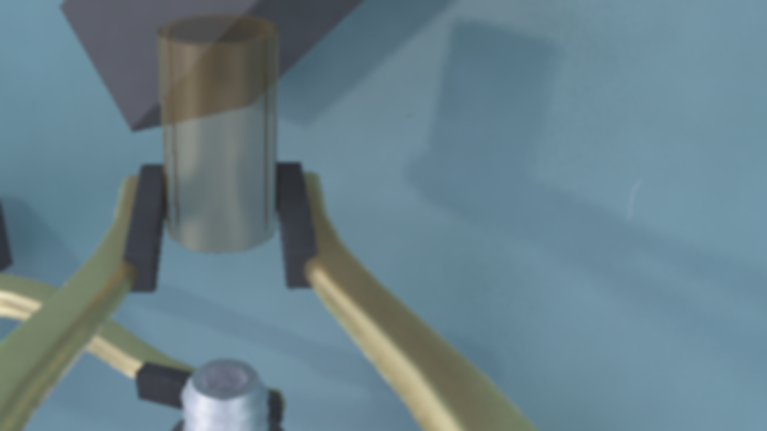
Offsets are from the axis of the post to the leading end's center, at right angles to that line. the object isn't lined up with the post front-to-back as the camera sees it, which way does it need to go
forward, toward the camera
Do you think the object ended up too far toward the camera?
No
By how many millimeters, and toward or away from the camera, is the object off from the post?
7.8 mm away from the camera.
